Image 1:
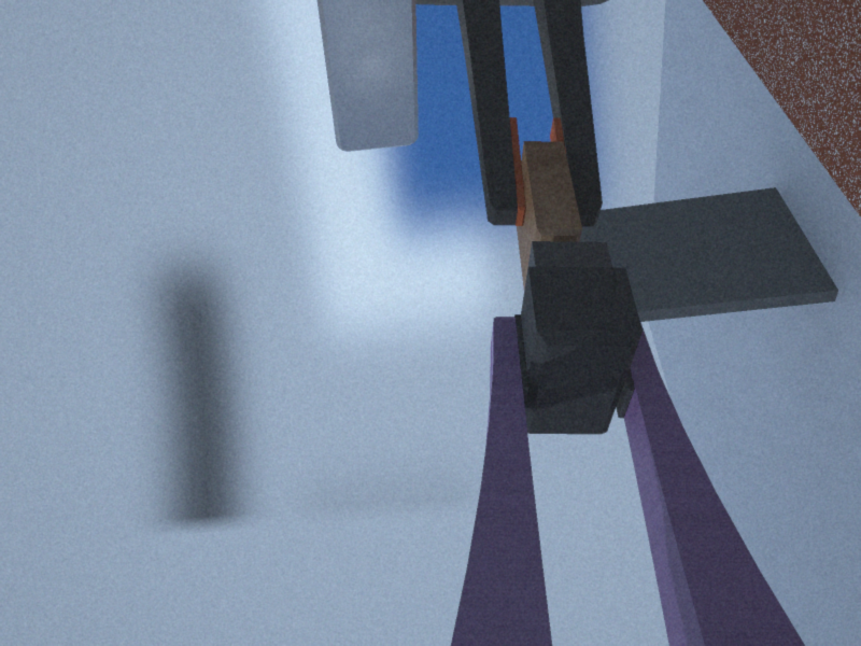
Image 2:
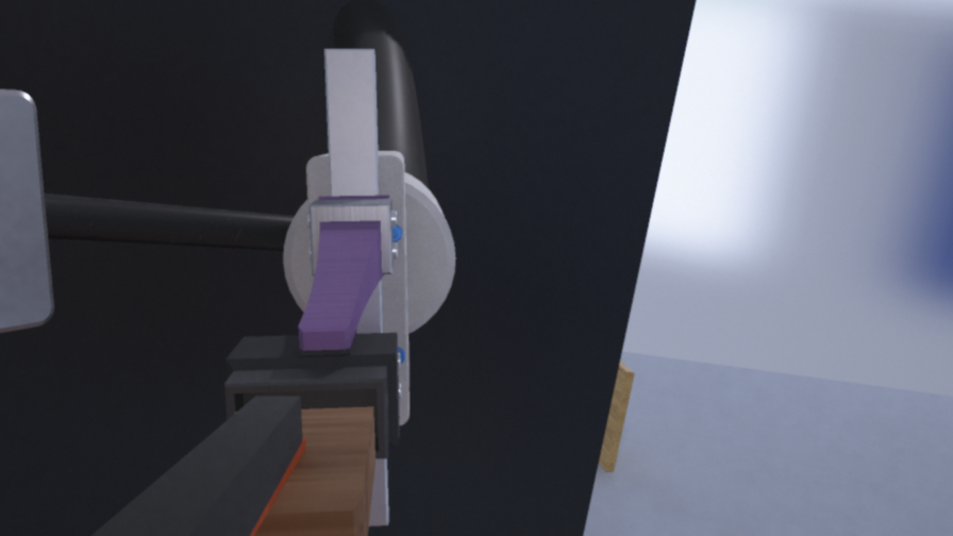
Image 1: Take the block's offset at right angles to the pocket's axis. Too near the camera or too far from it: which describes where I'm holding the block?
Too far from it.

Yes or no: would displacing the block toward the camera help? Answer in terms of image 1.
Yes
